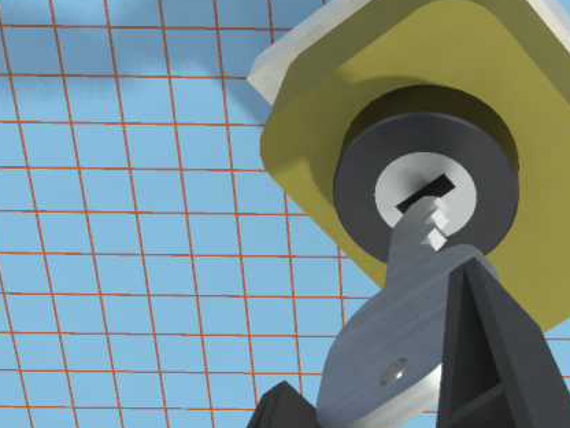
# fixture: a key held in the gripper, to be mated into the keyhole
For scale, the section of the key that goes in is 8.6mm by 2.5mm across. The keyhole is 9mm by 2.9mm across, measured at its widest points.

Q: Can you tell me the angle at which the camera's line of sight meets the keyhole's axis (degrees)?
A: 31°
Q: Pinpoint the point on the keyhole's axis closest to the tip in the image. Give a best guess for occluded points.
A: (424, 206)
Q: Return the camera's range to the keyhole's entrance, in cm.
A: 17.6 cm
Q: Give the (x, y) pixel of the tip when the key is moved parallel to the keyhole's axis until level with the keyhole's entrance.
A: (424, 196)
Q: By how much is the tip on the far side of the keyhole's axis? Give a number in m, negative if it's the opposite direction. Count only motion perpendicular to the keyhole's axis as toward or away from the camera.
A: 0.0000
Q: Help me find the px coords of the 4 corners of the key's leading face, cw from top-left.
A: (411, 205), (425, 195), (436, 207), (422, 217)
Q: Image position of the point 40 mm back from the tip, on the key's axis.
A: (402, 389)
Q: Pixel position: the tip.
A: (423, 206)
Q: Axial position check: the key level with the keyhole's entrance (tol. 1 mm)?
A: No
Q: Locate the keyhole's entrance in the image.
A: (425, 196)
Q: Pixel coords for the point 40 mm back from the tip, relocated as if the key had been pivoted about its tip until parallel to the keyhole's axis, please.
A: (400, 390)
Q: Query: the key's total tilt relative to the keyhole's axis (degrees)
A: 0°
